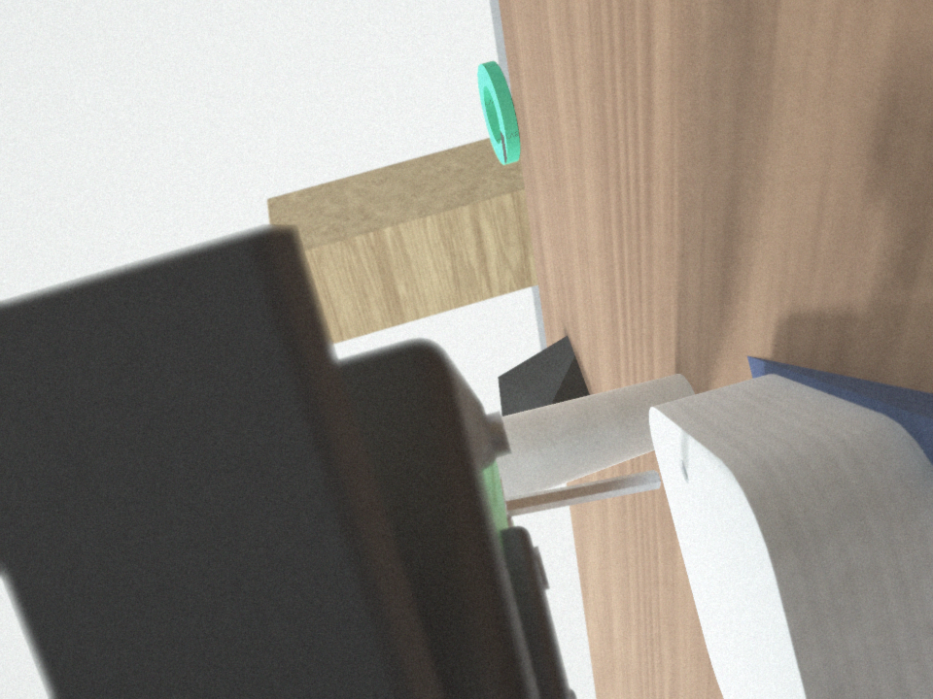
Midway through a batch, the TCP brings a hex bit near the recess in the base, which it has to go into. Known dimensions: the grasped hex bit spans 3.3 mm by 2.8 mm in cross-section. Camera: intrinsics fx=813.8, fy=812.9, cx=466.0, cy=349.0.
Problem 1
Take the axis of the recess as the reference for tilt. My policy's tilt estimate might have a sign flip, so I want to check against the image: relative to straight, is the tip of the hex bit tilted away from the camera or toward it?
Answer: The tip is tilted away from the camera.
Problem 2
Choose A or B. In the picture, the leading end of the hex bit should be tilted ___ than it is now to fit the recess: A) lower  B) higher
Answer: B
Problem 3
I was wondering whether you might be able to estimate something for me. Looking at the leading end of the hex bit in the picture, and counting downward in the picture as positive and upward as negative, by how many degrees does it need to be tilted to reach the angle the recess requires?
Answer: -4.4°
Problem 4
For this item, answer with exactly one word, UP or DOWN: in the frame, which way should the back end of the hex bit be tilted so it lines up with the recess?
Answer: DOWN
